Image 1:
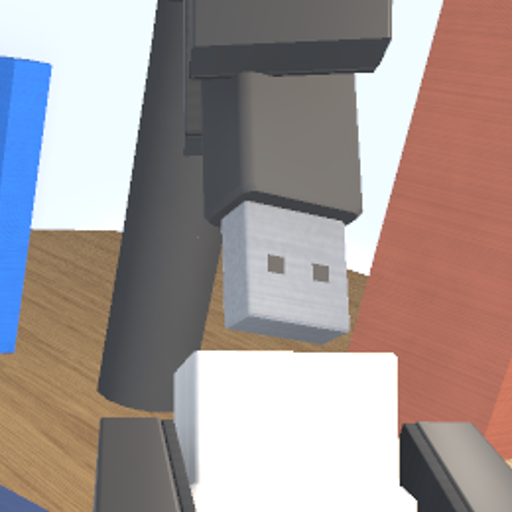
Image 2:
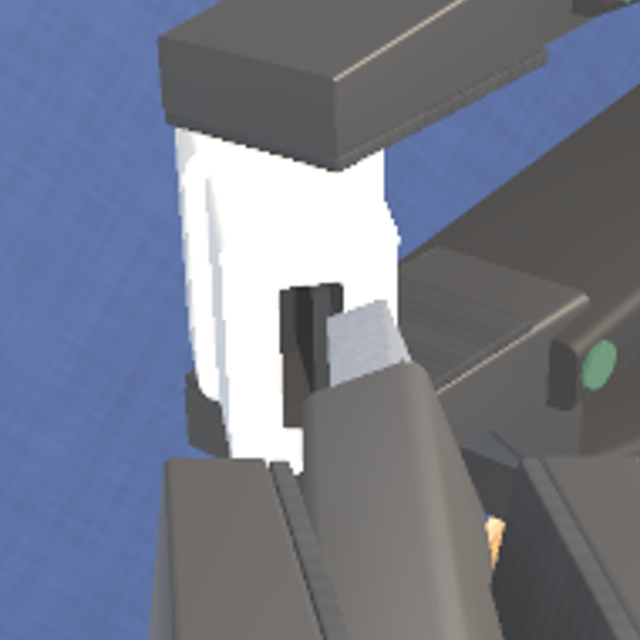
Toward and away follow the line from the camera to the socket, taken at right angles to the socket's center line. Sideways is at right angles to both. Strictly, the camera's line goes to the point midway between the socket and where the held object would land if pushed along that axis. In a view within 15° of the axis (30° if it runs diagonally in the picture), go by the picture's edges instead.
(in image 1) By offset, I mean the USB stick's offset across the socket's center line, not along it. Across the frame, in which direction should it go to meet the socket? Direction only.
left
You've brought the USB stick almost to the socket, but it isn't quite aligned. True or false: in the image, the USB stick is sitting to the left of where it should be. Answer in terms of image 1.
False
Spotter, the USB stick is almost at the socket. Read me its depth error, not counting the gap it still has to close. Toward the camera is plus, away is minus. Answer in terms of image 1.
+4.8 mm
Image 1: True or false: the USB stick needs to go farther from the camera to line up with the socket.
True
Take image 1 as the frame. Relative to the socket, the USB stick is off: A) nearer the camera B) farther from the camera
A
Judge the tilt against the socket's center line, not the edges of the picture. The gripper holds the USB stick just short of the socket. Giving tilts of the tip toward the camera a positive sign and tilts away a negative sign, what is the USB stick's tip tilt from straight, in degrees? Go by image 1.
+7°
